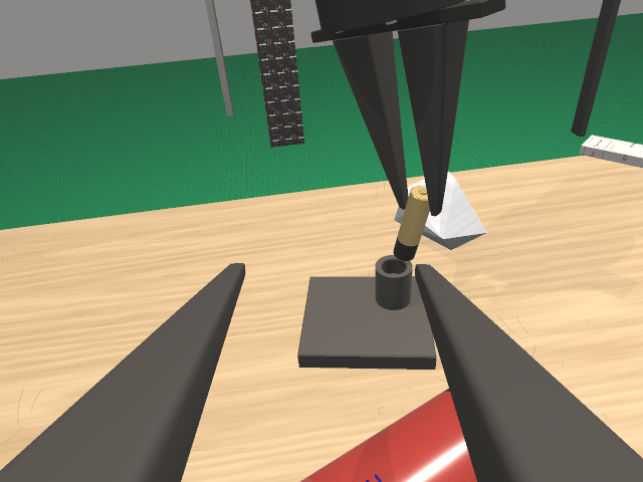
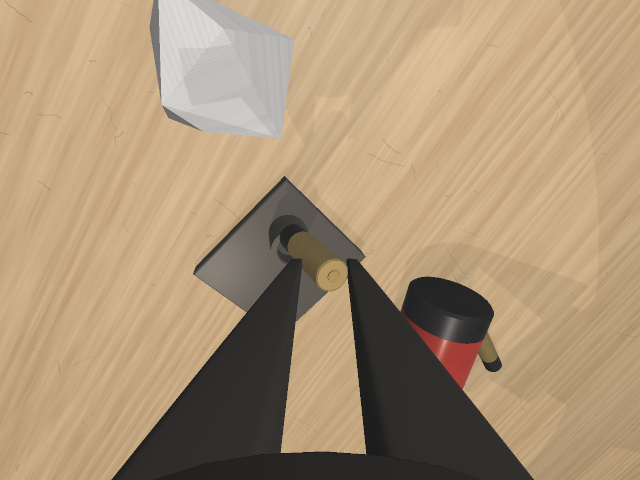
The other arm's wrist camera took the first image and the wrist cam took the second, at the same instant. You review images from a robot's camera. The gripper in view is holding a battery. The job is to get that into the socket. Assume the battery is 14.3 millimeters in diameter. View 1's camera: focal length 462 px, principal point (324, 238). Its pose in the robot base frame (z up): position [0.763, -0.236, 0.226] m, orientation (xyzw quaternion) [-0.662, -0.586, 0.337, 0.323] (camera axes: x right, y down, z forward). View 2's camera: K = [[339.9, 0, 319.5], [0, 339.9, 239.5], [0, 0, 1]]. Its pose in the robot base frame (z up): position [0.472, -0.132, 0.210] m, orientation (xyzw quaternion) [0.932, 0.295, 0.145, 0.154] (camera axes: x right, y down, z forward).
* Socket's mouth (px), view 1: (393, 266)
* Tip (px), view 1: (403, 253)
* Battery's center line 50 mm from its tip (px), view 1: (422, 192)
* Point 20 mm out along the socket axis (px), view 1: (394, 240)
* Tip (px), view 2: (292, 236)
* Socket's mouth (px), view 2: (292, 251)
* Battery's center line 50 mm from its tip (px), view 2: (332, 275)
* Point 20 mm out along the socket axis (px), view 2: (297, 267)
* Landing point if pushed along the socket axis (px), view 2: (291, 233)
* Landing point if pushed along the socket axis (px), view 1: (403, 258)

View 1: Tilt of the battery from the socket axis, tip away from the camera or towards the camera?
Away

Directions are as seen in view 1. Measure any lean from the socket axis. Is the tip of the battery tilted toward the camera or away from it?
away

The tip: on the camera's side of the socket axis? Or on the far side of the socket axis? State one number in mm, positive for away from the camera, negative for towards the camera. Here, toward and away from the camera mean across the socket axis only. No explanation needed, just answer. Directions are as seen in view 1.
7.9

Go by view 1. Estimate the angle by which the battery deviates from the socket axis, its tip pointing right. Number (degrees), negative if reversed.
-10.9

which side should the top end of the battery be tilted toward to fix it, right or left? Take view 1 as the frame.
left

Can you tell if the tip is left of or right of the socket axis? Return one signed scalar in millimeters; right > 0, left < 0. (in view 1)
6.2

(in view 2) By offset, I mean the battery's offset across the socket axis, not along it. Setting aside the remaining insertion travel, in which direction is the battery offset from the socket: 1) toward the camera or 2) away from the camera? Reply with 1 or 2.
1

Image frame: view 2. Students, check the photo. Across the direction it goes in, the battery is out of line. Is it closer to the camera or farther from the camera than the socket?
Closer
